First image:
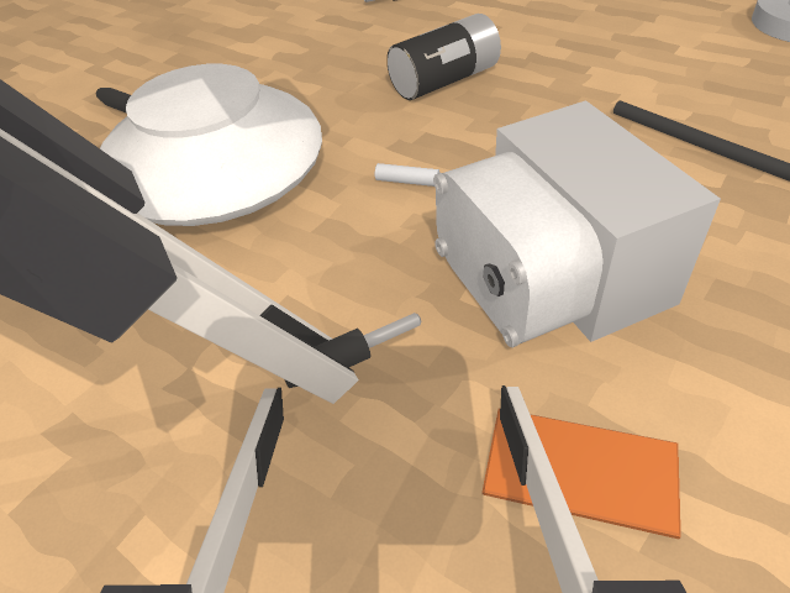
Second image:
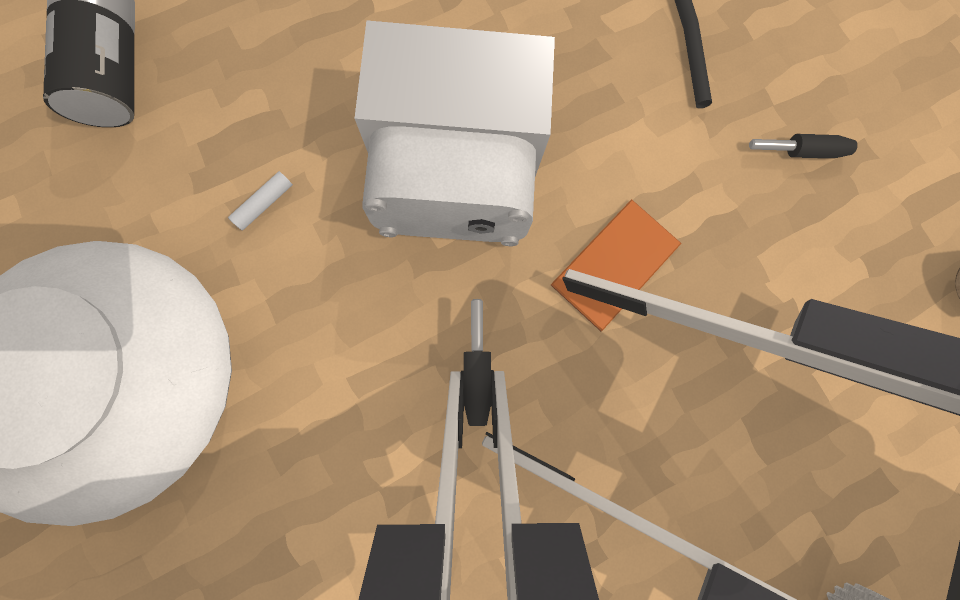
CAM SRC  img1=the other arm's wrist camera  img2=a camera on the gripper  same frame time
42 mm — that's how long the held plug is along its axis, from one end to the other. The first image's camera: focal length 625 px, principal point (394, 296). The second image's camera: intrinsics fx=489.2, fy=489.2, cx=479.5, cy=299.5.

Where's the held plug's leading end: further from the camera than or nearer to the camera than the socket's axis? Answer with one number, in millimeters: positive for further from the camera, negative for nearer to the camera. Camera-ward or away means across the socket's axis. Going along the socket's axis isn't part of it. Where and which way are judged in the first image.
2.7
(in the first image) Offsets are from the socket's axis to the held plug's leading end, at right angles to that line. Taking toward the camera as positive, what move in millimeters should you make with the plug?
2.7 mm
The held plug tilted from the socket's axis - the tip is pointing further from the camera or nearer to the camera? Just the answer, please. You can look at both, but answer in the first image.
further
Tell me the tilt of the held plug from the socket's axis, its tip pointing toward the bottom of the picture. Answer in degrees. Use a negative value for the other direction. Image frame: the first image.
-3
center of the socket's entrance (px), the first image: (491, 280)
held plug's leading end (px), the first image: (418, 318)
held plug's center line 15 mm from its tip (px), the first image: (372, 338)
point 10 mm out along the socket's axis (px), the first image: (461, 292)
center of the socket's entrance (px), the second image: (481, 228)
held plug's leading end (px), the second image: (476, 299)
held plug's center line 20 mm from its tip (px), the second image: (477, 358)
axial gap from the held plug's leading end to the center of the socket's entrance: 23.9 mm
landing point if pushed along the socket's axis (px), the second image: (481, 232)
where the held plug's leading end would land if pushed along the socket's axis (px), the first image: (491, 290)
